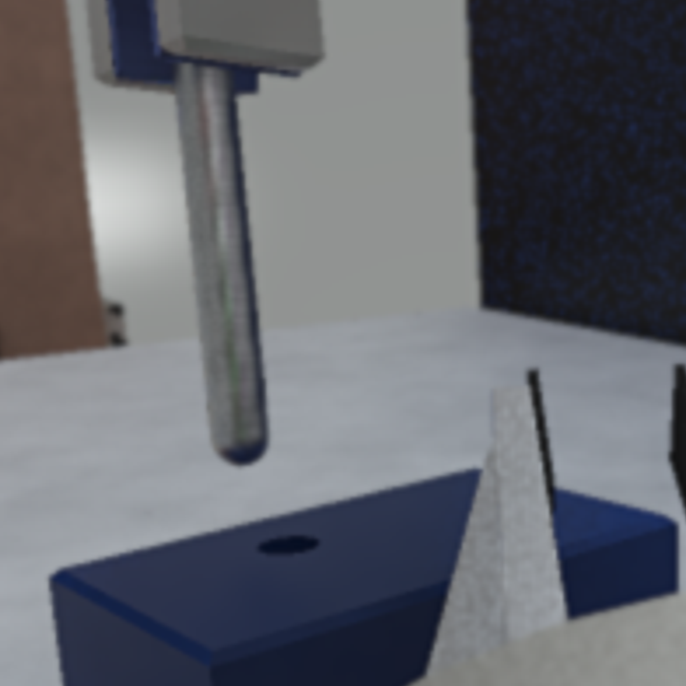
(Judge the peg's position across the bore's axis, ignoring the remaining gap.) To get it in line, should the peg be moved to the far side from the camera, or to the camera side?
To the camera side, 7.4 mm.

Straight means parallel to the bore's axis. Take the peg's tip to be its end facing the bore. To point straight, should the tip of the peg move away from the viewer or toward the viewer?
away

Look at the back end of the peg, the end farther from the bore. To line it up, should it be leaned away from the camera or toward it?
Toward it

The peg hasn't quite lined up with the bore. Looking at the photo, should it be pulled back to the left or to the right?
It should be pulled back to the right.

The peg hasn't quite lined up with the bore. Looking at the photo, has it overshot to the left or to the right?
It has overshot to the left.

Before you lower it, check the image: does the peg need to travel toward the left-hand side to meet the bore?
No
